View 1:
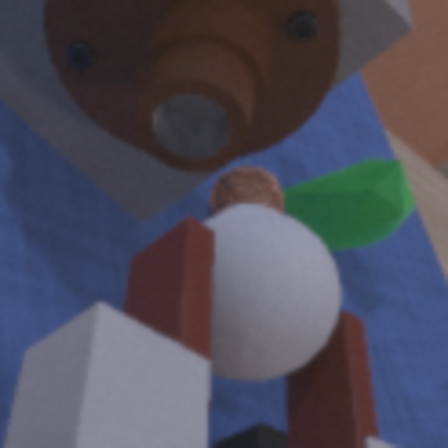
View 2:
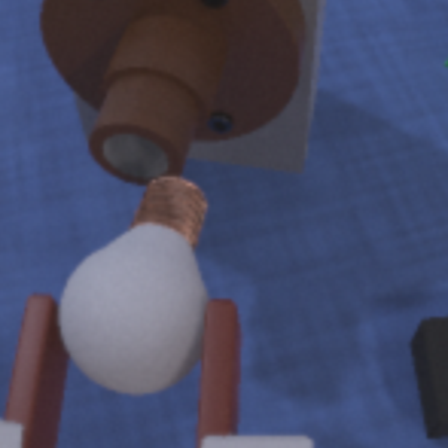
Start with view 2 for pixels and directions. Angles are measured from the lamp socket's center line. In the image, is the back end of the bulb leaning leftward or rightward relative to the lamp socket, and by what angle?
Leftward, 3.0°

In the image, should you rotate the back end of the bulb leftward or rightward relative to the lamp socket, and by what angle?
Rightward, 3.0°

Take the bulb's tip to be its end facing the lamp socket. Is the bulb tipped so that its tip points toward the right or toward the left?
Its tip points toward the right.

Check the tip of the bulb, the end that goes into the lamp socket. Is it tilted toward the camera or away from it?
Away from it

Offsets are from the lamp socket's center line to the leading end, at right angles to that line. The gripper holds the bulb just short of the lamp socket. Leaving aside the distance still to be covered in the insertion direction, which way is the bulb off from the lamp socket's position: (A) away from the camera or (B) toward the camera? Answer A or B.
B

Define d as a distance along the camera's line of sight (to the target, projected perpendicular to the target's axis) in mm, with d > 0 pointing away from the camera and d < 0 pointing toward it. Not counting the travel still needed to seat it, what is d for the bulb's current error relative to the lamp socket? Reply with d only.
-6.7

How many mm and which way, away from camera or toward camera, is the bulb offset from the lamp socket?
6.7 mm toward the camera.

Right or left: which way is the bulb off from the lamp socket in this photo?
It's off to the right.

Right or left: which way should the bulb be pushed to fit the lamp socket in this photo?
It should be pushed to the left.
